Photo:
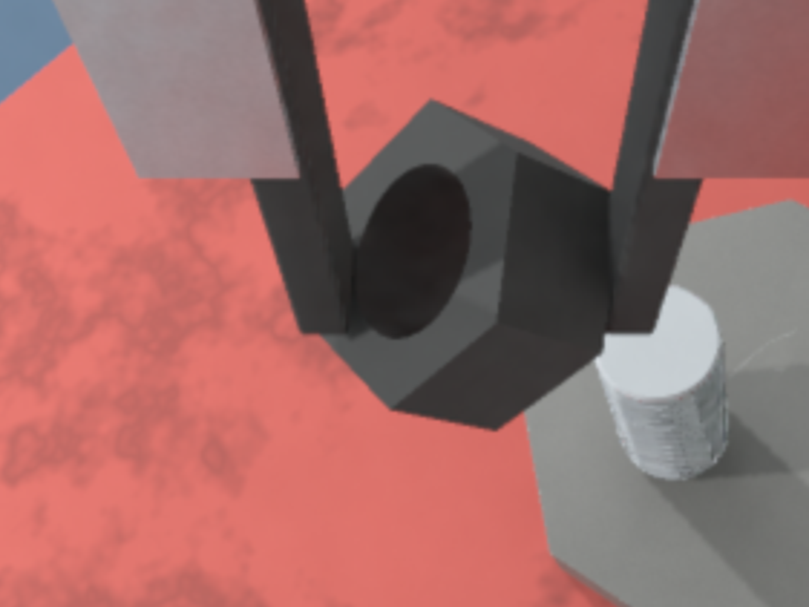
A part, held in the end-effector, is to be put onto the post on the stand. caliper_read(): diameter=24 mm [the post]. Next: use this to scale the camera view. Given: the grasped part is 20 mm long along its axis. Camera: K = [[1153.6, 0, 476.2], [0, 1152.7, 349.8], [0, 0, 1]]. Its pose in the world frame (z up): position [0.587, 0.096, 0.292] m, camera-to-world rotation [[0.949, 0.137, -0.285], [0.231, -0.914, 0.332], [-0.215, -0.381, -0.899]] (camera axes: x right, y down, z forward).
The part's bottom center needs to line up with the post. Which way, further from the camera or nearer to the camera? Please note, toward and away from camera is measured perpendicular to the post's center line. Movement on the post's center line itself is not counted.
Further
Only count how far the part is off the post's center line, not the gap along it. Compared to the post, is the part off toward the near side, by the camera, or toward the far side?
Toward the near side, 2.0 mm.
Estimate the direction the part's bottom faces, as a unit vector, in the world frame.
[0.53, 0.21, -0.82]
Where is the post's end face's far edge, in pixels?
(639, 288)
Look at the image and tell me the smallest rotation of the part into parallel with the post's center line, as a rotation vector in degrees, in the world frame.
[-13, 33, 0]
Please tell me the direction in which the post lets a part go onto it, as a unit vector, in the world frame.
[0.00, 0.00, -1.00]
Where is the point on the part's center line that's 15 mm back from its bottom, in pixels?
(439, 260)
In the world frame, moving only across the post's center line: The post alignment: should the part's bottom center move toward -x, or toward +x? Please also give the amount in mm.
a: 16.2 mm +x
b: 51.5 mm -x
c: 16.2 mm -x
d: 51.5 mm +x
a
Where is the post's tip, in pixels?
(656, 340)
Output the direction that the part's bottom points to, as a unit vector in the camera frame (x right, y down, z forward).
[0.73, 0.19, 0.65]
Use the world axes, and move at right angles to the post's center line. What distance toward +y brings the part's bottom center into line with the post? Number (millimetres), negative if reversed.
10.4
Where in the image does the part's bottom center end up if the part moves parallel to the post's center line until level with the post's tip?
(556, 381)
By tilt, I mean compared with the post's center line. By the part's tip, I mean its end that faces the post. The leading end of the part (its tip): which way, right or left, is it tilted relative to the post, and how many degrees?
Right, 35°
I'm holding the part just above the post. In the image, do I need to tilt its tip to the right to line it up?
No
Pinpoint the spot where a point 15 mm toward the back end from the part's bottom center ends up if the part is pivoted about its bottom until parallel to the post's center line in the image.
(495, 237)
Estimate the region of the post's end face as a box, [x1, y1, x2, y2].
[596, 285, 718, 397]
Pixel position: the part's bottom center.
(515, 284)
